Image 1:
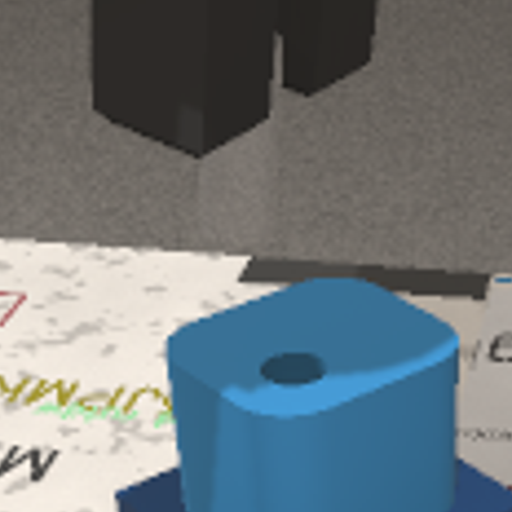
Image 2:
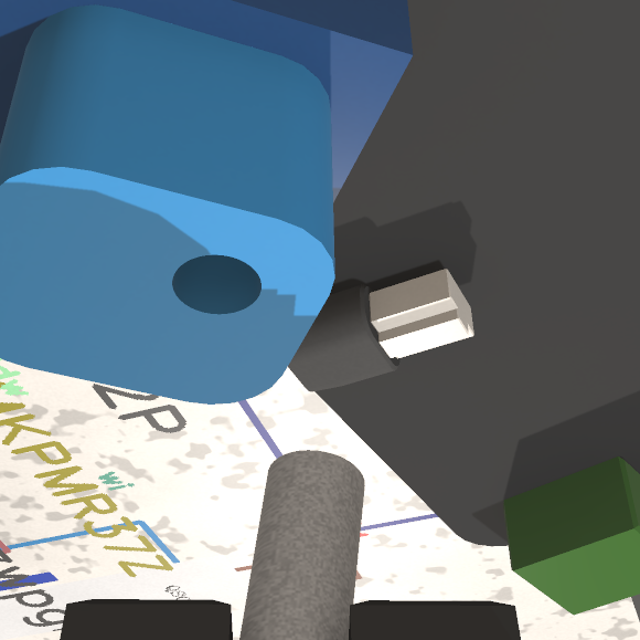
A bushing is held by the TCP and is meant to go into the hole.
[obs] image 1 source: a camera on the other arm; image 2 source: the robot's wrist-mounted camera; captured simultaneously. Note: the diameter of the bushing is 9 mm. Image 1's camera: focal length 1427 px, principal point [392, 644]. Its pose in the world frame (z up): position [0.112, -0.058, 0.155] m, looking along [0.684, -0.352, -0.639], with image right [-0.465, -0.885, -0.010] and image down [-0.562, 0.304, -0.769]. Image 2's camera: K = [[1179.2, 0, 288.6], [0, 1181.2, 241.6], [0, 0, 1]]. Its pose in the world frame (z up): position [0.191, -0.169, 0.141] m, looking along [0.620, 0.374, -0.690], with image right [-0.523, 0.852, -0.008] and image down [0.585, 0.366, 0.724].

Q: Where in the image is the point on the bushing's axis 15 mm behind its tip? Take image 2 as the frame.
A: [295, 630]
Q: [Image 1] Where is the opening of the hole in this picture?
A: [294, 368]
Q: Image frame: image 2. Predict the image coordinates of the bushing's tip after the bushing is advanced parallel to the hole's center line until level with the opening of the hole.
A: [314, 285]
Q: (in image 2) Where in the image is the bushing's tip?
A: [316, 480]
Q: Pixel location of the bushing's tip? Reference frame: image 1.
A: [237, 232]
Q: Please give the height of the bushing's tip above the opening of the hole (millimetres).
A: 23.8 mm
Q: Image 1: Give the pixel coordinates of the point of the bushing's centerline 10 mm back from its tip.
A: [240, 149]
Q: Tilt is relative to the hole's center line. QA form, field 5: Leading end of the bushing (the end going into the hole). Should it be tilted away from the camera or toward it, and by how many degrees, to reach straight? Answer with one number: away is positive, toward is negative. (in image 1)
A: 4°
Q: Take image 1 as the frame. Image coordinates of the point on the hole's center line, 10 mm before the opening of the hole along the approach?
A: [290, 302]
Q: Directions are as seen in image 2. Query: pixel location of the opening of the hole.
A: [216, 285]
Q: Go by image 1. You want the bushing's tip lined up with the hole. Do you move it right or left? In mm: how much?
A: right, 6.1 mm
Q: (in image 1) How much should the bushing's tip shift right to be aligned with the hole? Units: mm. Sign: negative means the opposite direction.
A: 6.1
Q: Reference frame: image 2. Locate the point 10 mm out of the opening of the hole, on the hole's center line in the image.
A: [211, 360]
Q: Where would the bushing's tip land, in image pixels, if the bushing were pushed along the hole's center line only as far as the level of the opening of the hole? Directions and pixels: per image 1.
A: [251, 401]
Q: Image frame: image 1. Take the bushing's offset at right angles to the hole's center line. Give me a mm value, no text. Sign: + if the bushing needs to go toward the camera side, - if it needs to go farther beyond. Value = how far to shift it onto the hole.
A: -8.3
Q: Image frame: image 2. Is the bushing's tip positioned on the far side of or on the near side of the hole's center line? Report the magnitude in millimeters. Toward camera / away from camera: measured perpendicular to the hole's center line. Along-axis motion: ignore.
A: near side, 0.4 mm
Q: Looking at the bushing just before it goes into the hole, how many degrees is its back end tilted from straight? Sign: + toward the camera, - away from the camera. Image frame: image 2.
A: +3°
